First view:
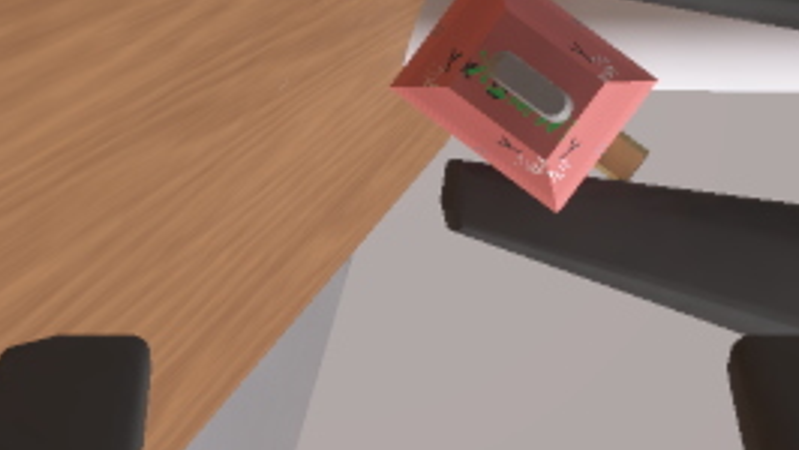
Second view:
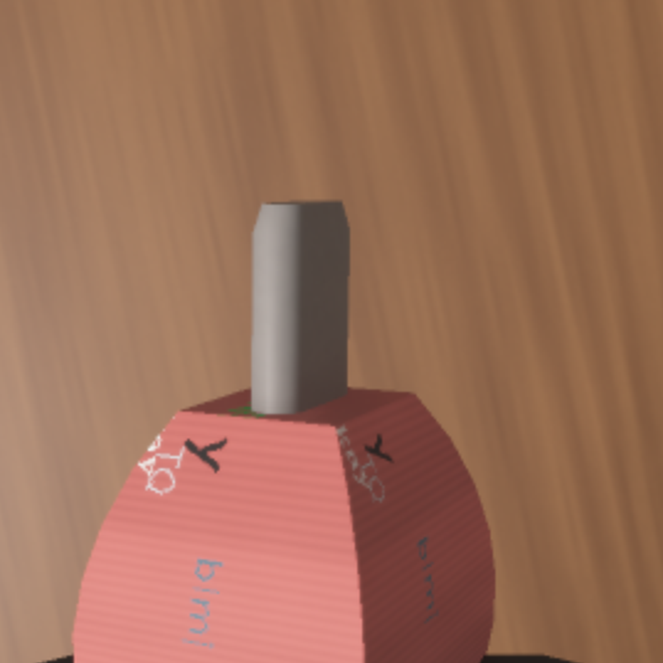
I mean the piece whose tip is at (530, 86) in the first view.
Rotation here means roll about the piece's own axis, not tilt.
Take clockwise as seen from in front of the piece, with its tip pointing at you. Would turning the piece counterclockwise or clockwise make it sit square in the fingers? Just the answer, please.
Counterclockwise

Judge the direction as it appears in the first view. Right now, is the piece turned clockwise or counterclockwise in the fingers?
Clockwise

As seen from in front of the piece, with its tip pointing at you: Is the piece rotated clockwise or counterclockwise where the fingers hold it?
Clockwise

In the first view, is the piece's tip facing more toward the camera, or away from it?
Toward
